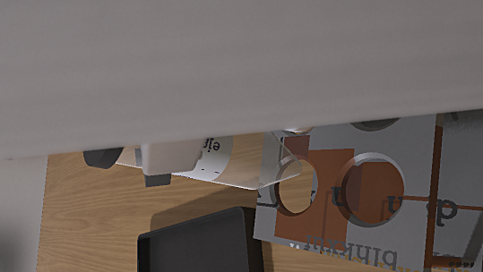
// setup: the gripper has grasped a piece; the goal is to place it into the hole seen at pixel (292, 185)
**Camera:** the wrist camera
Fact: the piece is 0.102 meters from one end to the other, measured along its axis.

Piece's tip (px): (296, 168)
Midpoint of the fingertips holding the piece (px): (151, 138)
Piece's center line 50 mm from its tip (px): (212, 148)
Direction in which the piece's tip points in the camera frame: [0.88, 0.17, 0.45]
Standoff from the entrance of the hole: 19 mm
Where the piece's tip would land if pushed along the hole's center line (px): (322, 173)
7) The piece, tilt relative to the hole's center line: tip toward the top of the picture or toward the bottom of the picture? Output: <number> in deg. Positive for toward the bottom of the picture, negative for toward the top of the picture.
2
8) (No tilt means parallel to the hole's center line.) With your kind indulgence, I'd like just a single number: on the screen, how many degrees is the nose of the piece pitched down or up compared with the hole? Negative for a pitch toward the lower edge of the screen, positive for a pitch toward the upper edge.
-2°
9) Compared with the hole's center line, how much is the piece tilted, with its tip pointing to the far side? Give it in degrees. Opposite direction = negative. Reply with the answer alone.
-1
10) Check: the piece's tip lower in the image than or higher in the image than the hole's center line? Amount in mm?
Higher, 9 mm
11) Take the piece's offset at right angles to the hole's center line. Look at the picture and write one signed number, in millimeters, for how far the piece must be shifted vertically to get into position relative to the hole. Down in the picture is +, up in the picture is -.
+9 mm
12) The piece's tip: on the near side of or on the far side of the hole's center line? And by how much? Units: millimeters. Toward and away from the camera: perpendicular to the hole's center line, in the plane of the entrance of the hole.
Near side, 18 mm
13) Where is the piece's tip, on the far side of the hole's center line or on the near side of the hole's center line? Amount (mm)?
Near side, 18 mm
